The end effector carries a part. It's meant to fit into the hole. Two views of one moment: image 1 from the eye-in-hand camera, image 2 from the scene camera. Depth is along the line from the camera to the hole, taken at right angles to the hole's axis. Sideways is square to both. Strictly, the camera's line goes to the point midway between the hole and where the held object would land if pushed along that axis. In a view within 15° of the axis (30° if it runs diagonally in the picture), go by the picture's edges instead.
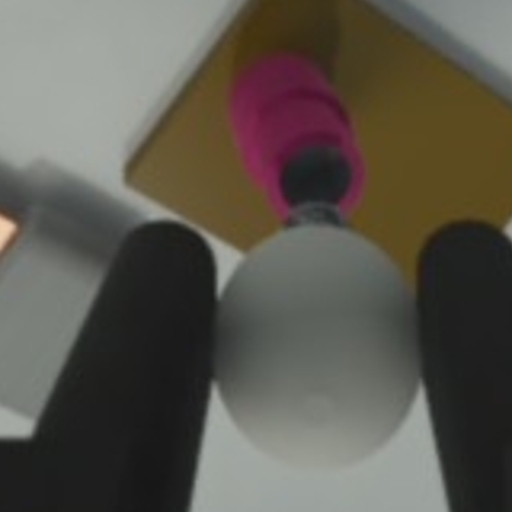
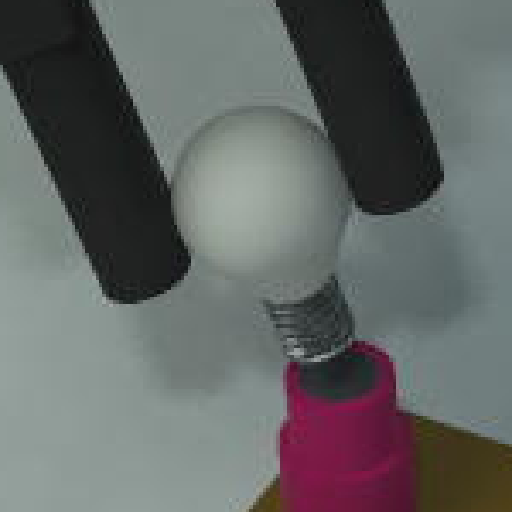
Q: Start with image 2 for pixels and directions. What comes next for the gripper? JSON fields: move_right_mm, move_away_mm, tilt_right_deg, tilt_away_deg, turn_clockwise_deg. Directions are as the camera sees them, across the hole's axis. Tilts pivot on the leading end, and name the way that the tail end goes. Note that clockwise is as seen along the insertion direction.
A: {"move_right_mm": 2.4, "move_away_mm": 3.8, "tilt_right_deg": 14, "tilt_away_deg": -6, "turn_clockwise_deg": 0}
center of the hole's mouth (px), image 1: [315, 179]
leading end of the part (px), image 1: [315, 237]
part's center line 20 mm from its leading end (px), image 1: [316, 307]
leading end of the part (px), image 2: [320, 340]
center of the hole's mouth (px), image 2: [339, 375]
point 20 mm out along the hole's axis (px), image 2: [331, 274]
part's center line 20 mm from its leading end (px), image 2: [277, 235]
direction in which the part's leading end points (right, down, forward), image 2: [0.29, 0.77, 0.57]
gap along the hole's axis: 10.5 mm
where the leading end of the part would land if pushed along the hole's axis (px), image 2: [325, 392]
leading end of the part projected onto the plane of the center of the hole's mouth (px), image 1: [300, 201]
